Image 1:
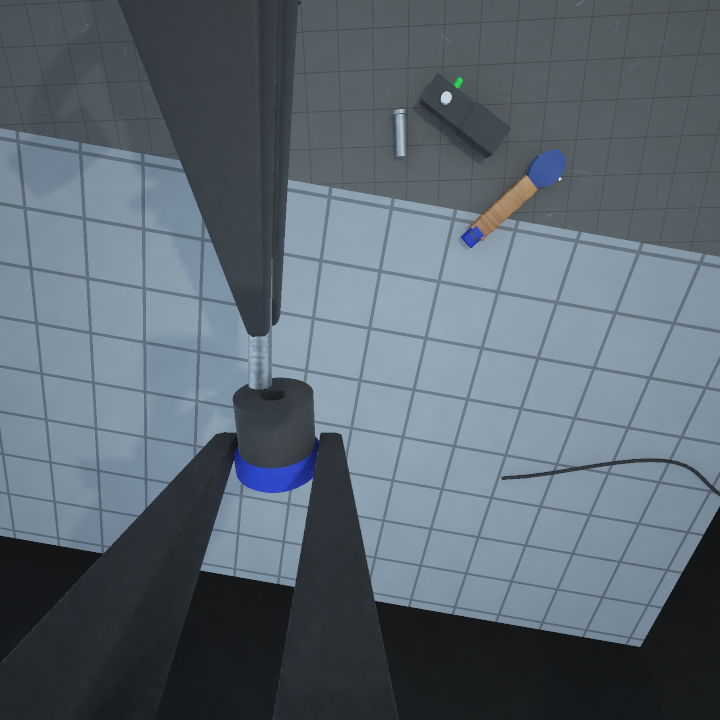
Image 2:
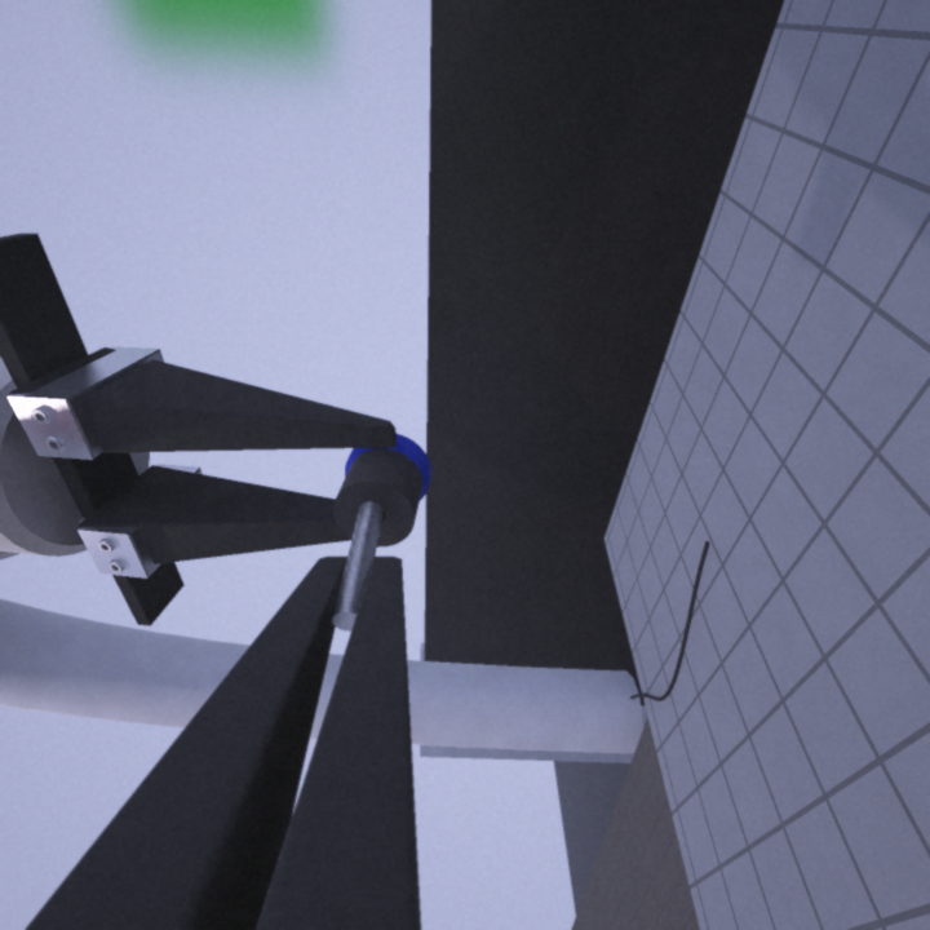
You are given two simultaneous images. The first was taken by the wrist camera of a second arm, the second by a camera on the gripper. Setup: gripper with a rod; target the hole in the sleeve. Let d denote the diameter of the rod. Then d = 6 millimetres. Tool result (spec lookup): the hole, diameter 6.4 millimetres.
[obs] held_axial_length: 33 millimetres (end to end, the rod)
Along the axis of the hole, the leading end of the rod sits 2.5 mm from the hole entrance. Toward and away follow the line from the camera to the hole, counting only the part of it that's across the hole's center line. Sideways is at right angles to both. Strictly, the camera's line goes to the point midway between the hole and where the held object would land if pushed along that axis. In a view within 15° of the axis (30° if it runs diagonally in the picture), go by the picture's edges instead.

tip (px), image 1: [260, 385]
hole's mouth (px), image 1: [273, 394]
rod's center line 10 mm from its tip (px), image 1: [260, 349]
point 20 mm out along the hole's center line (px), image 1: [268, 322]
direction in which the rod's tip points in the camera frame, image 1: [-0.07, 0.95, 0.32]
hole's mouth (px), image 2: [373, 515]
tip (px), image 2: [371, 511]
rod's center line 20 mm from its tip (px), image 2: [358, 572]
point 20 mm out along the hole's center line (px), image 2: [355, 571]
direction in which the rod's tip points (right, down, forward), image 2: [-0.01, -0.59, 0.81]
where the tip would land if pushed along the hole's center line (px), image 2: [373, 505]
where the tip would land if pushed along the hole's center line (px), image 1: [260, 393]
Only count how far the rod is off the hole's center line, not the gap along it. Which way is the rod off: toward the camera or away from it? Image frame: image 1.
Away from the camera, 1.0 mm.
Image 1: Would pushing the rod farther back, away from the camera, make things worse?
Yes
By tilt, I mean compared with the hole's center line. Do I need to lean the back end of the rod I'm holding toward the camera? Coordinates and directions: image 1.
Yes.
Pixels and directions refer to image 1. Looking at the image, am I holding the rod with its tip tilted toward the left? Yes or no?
Yes
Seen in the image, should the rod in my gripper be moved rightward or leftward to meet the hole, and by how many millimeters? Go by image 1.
Rightward, 3.3 mm
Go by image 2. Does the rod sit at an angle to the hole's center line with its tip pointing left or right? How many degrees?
4.9° left
